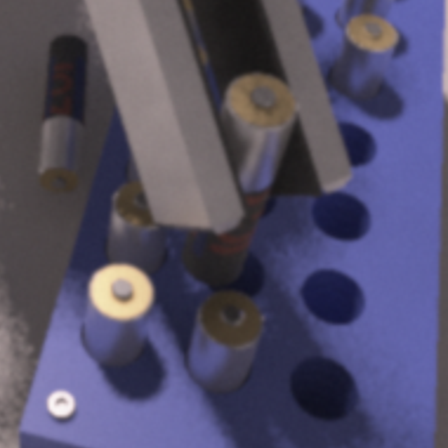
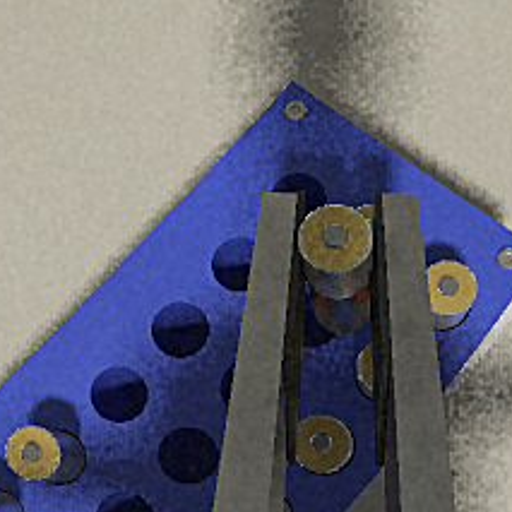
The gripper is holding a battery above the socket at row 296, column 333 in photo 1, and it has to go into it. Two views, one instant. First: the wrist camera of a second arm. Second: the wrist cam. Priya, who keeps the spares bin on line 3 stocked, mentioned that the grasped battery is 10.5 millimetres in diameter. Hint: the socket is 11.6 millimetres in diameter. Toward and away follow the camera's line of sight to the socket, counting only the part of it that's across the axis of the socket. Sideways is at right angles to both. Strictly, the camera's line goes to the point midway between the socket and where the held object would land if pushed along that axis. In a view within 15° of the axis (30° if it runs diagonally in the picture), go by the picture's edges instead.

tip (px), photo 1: (211, 260)
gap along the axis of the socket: 8.9 mm
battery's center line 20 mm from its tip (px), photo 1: (232, 195)
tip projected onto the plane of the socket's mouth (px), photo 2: (344, 316)
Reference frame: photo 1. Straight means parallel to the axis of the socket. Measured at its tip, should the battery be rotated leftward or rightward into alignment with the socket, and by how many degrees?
Rightward, 2°
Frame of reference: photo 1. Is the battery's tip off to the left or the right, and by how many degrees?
The left, 2°
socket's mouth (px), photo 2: (240, 264)
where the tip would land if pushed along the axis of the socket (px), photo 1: (204, 288)
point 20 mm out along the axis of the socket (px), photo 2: (226, 237)
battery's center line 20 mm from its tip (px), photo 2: (340, 280)
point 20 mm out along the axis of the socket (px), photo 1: (359, 233)
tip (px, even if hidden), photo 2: (343, 307)
